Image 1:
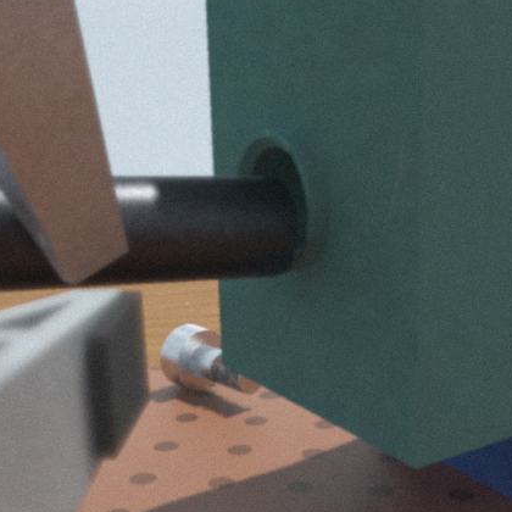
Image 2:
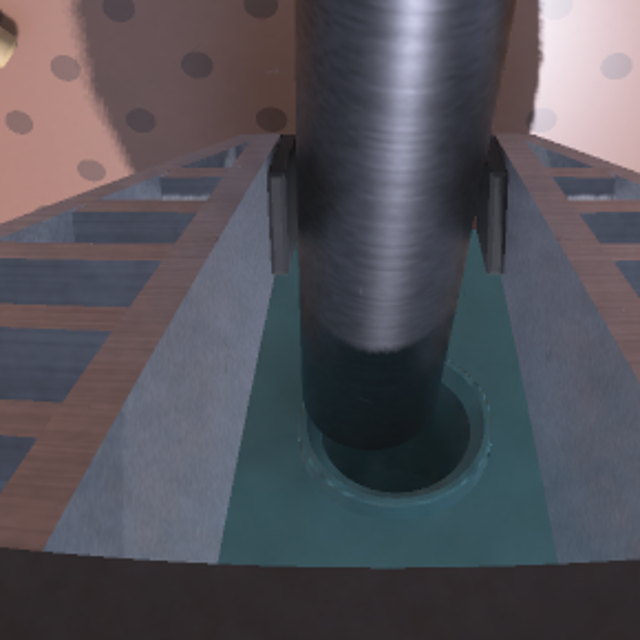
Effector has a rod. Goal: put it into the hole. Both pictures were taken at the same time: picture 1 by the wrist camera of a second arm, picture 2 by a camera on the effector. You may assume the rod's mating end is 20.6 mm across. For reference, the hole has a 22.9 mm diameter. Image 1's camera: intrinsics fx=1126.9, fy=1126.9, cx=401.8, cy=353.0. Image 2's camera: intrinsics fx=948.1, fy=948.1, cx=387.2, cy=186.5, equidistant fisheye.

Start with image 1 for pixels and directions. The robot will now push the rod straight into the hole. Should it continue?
Not yet. Tilt the rod's back end 6° toward the bottom of the picture, pivoting on its tip. Move the rod 4.9 mm toward the top of the picture and 2.9 mm further from the camera. Then push it straight in.
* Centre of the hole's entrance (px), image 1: [270, 202]
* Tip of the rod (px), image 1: [271, 226]
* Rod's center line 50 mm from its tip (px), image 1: [28, 233]
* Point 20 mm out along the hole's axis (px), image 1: [184, 215]
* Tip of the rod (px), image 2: [369, 389]
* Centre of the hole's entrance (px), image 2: [395, 421]
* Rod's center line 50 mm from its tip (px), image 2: [389, 165]
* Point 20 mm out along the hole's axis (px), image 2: [399, 339]
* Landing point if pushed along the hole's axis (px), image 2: [369, 399]
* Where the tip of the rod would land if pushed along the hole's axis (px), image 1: [281, 225]
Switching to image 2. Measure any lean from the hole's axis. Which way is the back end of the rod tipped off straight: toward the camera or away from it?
The back end is tipped toward the camera.
